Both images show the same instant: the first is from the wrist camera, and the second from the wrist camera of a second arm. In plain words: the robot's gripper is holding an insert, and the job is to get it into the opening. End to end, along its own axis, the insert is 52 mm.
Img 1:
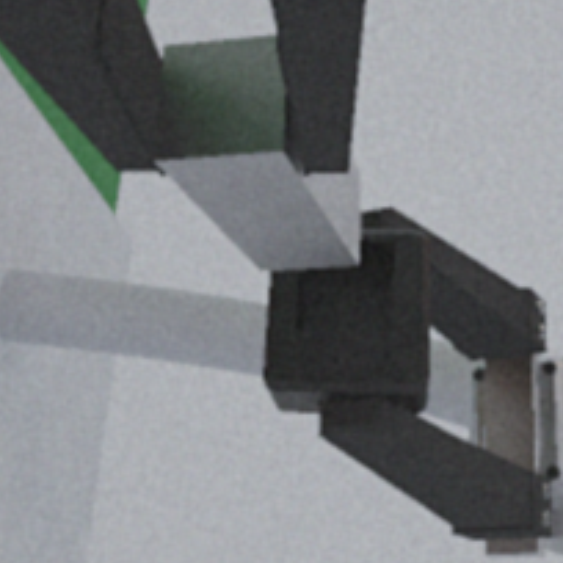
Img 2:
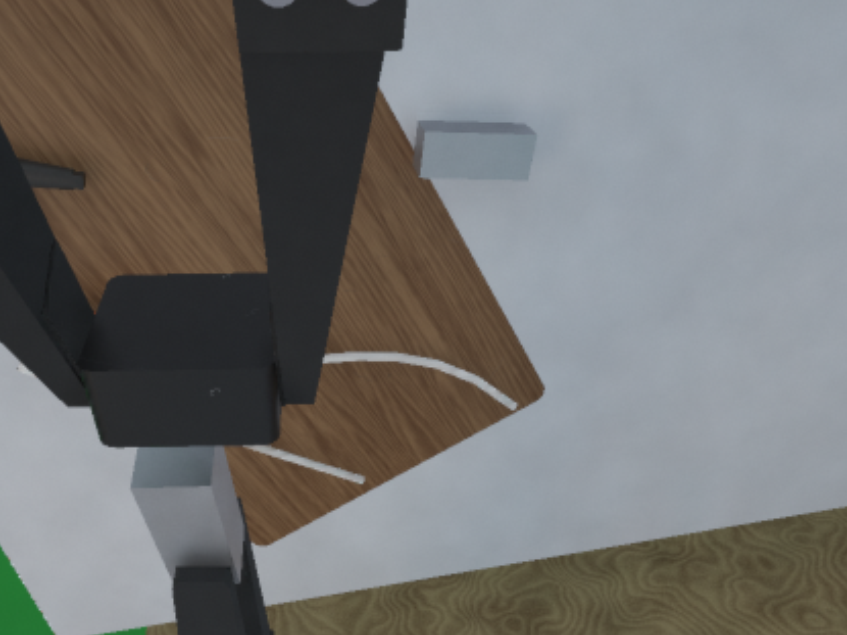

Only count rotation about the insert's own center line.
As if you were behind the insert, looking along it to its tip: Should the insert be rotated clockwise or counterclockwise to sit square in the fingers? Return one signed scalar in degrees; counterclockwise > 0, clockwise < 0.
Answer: 0
